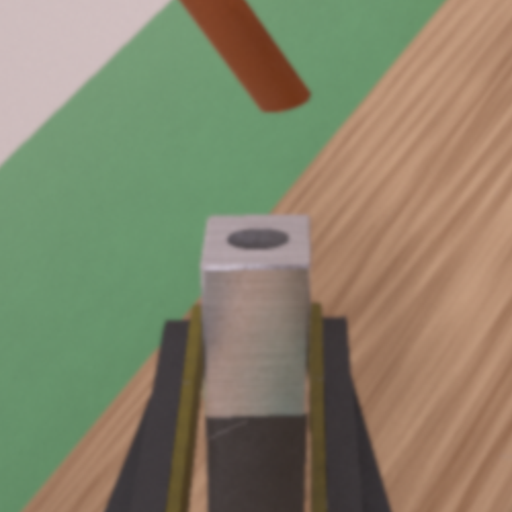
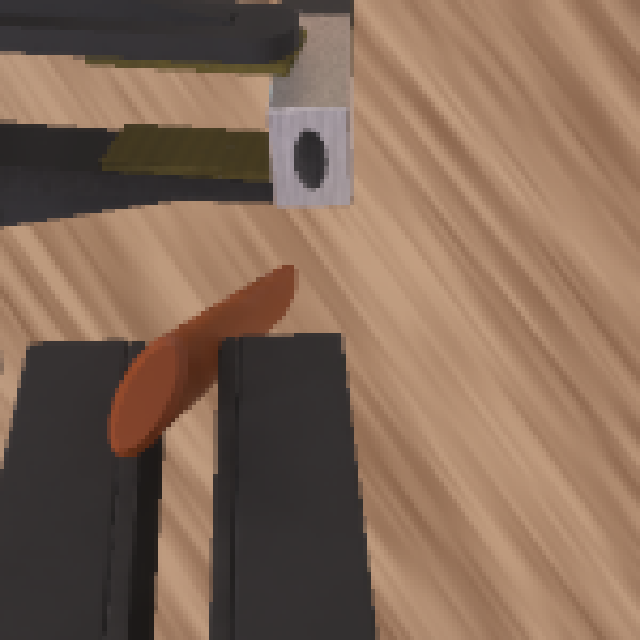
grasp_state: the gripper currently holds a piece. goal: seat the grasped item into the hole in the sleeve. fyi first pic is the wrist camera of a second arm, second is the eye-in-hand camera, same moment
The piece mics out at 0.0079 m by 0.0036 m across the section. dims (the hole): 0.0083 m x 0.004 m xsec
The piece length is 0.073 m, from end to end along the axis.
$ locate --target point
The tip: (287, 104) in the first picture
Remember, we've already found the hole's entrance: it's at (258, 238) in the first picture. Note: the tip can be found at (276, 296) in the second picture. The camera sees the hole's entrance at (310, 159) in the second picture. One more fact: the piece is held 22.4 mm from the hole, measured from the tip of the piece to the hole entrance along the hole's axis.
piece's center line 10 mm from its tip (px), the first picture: (241, 40)
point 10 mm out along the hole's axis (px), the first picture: (258, 174)
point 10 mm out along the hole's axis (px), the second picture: (307, 205)
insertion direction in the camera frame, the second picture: [0.06, -0.52, 0.85]
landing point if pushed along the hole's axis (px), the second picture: (285, 185)
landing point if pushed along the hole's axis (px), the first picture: (285, 256)
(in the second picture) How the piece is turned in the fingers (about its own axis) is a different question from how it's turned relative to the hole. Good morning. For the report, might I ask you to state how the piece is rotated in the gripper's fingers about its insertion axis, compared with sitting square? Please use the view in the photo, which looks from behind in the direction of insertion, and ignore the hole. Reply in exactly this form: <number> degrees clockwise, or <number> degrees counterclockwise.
29 degrees clockwise
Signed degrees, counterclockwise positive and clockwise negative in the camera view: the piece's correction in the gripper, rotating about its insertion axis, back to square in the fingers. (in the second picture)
29°
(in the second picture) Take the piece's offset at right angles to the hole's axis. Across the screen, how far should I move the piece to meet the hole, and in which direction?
2.8 mm to the right
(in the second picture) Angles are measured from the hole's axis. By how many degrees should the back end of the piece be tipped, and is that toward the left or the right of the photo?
5°, toward the right.
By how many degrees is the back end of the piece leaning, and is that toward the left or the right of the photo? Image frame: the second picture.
5°, toward the left.
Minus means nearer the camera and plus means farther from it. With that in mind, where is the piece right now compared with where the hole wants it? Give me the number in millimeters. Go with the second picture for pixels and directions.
+3.9 mm
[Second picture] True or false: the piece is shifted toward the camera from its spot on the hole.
False
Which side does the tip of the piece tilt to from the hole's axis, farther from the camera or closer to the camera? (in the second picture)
farther
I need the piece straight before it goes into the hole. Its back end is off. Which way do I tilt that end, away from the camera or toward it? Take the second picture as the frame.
Away from the camera.
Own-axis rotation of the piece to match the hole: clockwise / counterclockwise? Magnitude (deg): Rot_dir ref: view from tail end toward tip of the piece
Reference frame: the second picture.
27° counterclockwise
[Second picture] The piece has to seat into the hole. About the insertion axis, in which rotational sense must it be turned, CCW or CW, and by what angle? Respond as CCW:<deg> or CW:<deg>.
CCW:27
